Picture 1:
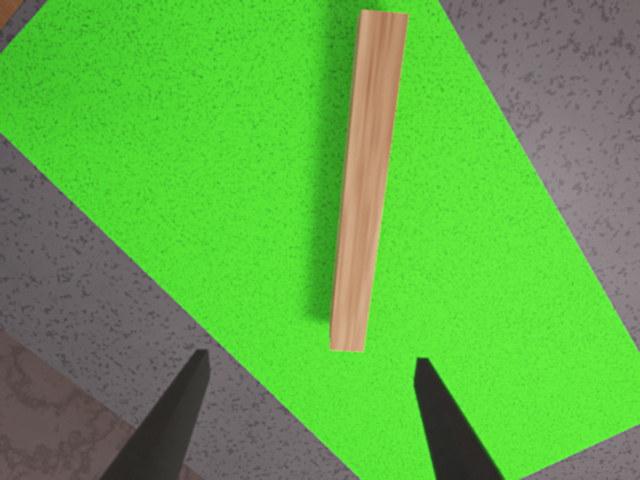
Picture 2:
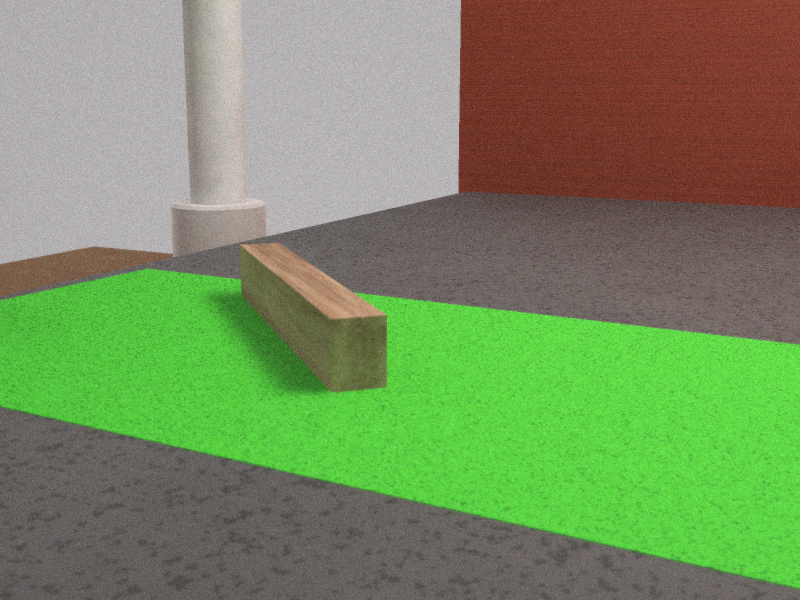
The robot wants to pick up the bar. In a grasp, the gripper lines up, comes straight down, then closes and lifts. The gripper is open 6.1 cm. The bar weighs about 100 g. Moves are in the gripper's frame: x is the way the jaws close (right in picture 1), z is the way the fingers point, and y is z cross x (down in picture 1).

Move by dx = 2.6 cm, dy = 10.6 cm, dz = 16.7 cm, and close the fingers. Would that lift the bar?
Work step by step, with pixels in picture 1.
Open fingertips: (308, 331) and (385, 333)
Their height above the table: 0.4 cm
Way in: clear.
The fingers overlap it by 2.8 cm from their tips.
Width at the pads: 2.3 cm
Once gripped, the pads press on it head-on.
Weight: about 100 g
Center of mass: (360, 201), 10.7 cm horizontally from the middle of where it's gripped
The pads can hold that.
Answer: Yes

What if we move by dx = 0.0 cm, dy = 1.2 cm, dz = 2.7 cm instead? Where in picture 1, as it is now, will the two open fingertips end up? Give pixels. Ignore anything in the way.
(231, 338) and (394, 344)

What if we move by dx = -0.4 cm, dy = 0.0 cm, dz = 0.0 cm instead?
(196, 361) and (401, 368)
